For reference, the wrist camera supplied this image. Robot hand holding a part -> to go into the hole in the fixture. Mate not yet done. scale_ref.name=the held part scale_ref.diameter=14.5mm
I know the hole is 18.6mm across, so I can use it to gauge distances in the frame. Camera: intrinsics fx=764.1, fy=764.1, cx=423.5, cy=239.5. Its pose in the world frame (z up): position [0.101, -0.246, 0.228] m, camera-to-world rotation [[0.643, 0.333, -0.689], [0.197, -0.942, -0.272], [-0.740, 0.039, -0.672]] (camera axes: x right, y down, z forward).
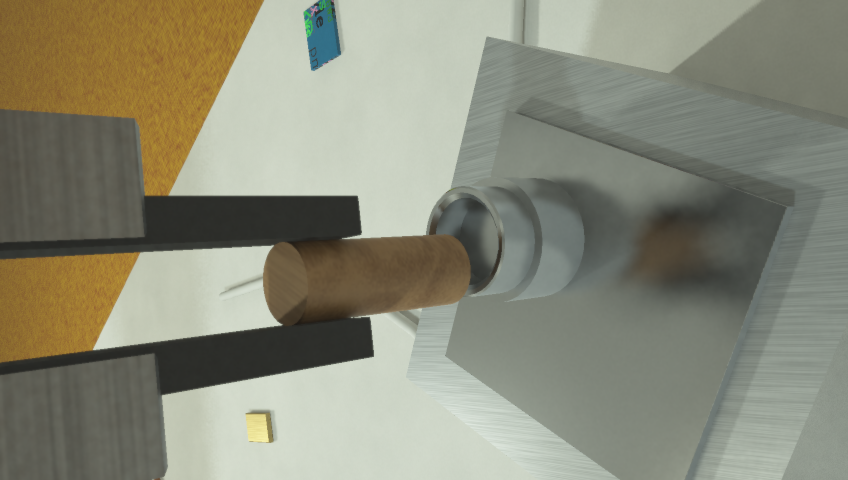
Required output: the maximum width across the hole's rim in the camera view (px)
88 px
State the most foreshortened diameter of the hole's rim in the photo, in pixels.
62 px
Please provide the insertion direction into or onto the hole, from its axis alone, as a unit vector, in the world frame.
[0.00, 0.00, -1.00]
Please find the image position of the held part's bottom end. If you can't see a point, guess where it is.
[445, 269]
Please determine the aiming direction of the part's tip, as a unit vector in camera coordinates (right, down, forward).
[0.74, -0.04, 0.67]
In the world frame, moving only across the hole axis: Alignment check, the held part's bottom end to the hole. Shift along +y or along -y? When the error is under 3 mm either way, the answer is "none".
+y
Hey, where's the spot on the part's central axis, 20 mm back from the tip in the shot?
[368, 276]
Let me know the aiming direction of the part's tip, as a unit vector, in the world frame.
[0.00, 0.00, -1.00]
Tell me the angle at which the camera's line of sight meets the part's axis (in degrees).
47°
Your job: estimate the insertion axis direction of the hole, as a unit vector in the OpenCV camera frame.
[0.74, -0.04, 0.67]
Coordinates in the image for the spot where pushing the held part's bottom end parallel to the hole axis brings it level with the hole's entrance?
[465, 267]
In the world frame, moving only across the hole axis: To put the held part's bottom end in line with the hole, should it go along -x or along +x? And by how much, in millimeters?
-x, 2.5 mm
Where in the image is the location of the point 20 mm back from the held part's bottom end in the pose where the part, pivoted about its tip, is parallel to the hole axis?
[368, 276]
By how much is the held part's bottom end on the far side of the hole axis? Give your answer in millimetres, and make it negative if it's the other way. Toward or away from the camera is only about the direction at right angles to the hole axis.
-0.4
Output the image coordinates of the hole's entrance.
[461, 241]
